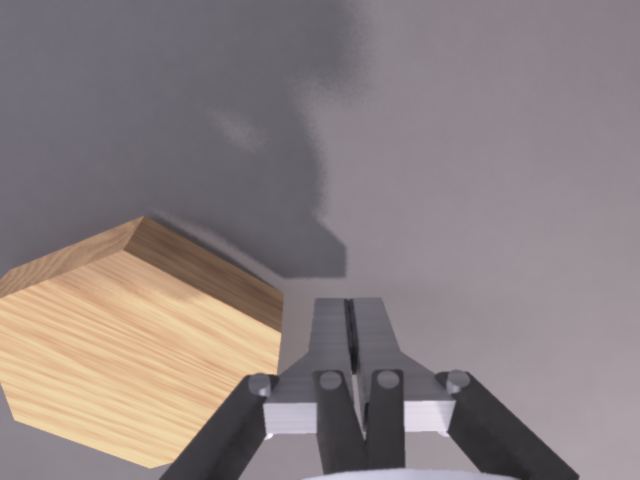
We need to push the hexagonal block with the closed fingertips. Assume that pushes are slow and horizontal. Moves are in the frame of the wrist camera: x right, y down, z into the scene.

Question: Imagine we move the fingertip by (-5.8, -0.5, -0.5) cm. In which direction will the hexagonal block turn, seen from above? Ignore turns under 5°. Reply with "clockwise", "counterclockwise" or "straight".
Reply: counterclockwise

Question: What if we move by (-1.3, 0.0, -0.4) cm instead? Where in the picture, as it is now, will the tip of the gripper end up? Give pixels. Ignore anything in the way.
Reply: (299, 315)

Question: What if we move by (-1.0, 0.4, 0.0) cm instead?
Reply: (311, 327)
